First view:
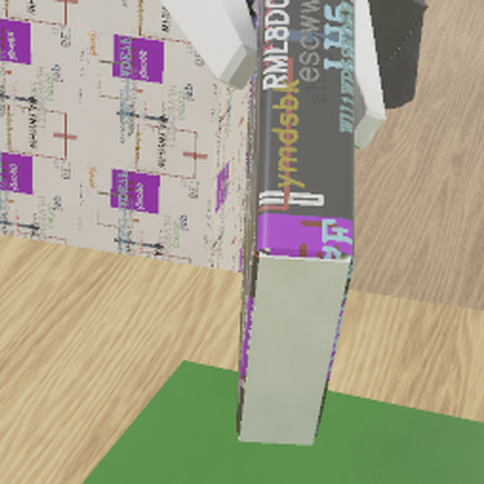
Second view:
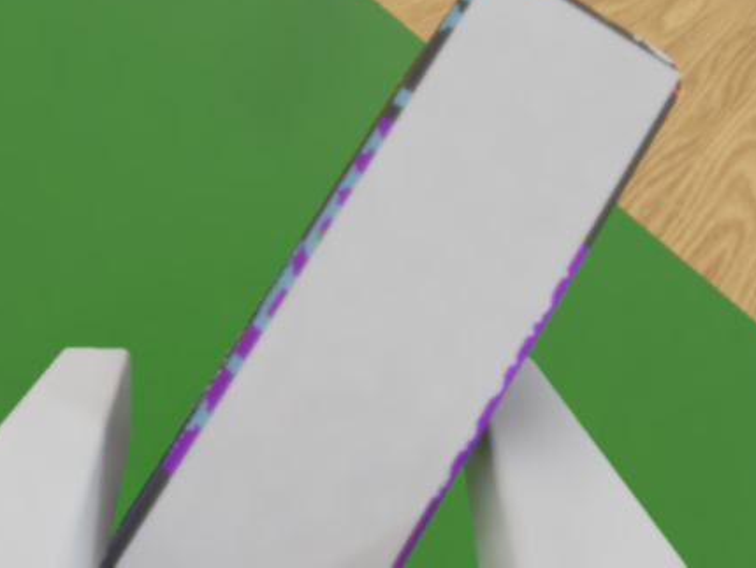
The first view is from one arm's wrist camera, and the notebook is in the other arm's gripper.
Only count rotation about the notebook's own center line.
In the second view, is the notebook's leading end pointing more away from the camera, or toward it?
away
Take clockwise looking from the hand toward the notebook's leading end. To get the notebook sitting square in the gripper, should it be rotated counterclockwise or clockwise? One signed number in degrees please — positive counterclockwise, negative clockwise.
31
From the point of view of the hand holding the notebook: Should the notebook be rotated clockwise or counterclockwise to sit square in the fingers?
counterclockwise
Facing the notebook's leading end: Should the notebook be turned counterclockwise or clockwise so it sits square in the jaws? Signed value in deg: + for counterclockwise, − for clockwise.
-31
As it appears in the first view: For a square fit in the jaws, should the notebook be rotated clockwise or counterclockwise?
clockwise
